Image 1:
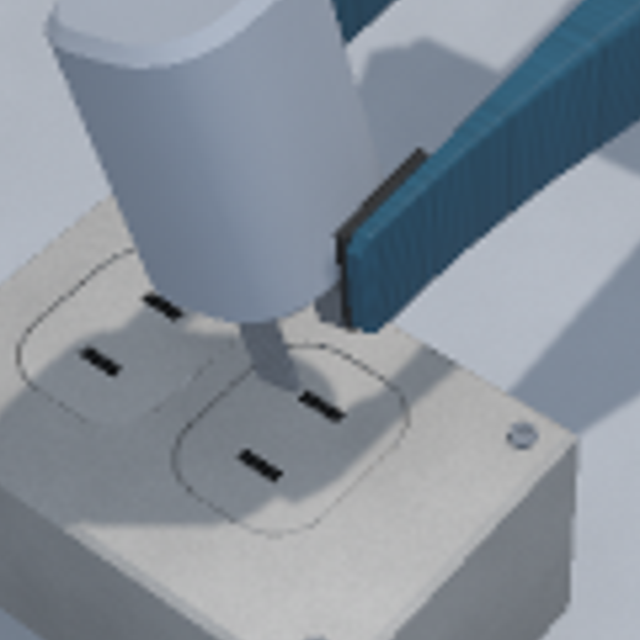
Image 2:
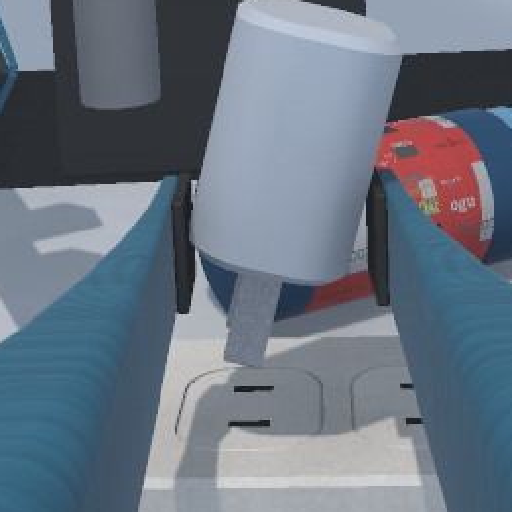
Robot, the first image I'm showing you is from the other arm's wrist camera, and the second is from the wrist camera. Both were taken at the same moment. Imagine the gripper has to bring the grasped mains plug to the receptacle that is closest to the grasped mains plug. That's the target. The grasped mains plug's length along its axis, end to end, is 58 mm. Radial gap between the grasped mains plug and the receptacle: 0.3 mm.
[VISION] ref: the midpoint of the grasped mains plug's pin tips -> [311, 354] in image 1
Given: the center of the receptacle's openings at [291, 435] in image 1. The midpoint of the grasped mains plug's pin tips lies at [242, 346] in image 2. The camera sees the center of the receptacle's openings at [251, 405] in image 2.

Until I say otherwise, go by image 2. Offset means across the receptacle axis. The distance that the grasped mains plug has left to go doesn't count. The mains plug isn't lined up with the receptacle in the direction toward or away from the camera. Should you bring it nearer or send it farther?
Farther

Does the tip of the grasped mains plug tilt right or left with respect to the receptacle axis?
left

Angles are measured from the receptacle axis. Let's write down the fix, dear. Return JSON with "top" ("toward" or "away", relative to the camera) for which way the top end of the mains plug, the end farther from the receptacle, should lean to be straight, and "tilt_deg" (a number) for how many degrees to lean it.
{"top": "away", "tilt_deg": 2}

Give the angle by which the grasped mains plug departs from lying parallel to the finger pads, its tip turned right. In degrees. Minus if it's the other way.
-15
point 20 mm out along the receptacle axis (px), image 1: [278, 343]
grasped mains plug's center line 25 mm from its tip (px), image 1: [258, 205]
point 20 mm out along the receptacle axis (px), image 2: [246, 296]
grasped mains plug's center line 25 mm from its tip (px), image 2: [276, 207]
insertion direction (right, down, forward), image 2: [0.04, 0.99, 0.15]
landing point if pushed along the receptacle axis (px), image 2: [246, 419]
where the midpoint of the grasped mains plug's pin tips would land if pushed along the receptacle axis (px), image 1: [318, 415]
